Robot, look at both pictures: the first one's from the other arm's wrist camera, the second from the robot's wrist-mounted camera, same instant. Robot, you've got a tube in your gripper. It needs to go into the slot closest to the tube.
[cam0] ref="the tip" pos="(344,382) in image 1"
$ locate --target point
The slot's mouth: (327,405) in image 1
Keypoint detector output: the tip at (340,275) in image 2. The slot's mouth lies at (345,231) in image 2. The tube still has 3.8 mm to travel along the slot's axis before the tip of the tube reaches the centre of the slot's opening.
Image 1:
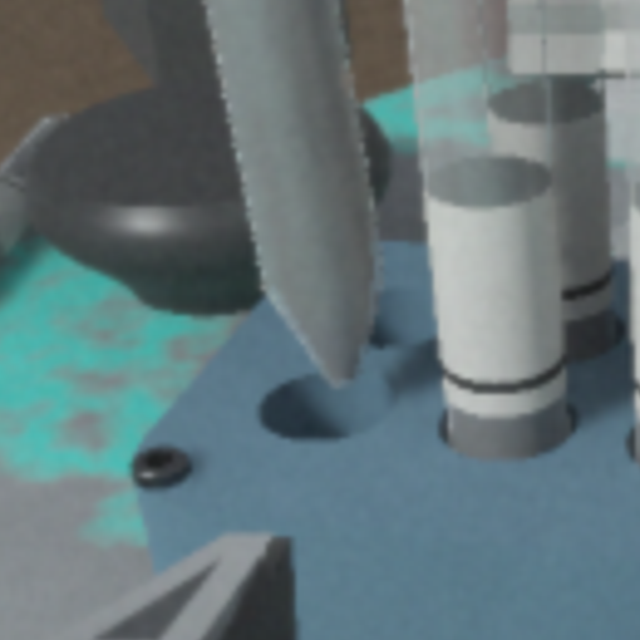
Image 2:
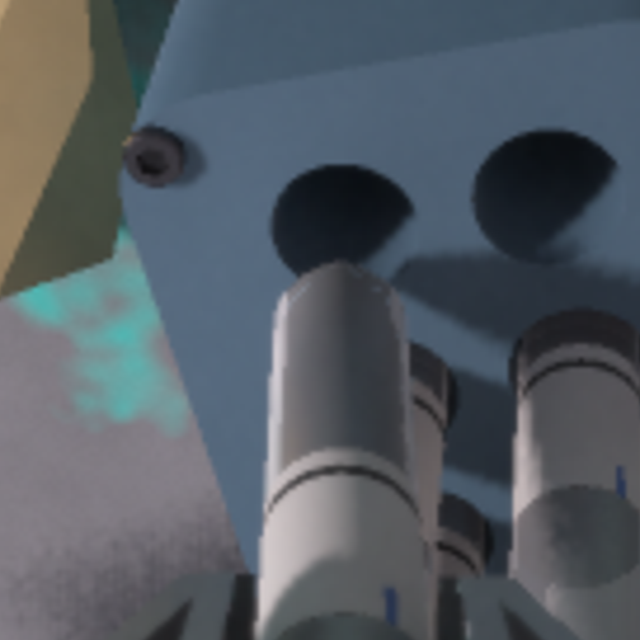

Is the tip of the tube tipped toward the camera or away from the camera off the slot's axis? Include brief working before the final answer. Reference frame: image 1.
If it were straight, the tube would be seen about 61° from end-on
It's seen about 70° from end-on
Its back end leans 70 - 61 = 9° away from the camera, so its tip points toward the camera
Final answer: Toward
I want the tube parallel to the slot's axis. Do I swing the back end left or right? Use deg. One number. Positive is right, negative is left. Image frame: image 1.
3
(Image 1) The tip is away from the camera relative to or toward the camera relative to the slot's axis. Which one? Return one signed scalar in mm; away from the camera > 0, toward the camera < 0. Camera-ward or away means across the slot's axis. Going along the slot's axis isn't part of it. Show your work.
Image 1: tip at (344,382), slot at (327,405)
Image 2: tip at (340,275), slot at (345,231)
Let g be the gap along the axis, d the offset away from image 1's camera, and s the offset to the right in image 1
s ≈ 2.3 mm
In image 1 it looks 2.3 mm out along the axis: 0.87 g + 0.49 d = 2.3
In image 2 it looks 4.6 mm out along the axis: 0.53 g - 0.62 d + 0.58 s = 4.6
Solving: g = 3.8 mm, d = -2.0 mm
Final answer: -2.0
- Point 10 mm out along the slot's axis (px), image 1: (315,327)
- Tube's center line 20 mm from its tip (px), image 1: (311,209)
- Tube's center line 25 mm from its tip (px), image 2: (341,388)
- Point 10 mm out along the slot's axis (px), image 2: (336,282)
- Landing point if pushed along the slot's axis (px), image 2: (343,256)
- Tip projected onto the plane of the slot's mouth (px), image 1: (348,411)
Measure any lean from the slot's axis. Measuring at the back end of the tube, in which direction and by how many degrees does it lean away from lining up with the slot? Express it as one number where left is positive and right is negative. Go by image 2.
-4°
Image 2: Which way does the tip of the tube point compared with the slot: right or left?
Left
